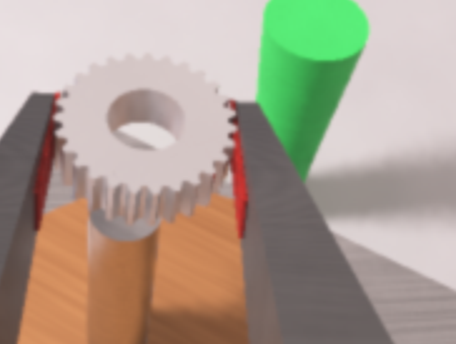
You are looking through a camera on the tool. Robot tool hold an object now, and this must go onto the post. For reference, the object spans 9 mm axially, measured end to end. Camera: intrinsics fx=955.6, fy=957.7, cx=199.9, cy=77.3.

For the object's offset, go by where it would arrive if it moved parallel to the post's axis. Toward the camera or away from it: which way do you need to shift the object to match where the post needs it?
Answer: Toward

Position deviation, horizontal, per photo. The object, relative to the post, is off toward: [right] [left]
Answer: Right

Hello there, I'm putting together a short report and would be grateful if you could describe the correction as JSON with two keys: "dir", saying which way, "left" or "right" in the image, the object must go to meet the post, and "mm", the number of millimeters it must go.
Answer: {"dir": "left", "mm": 2.2}
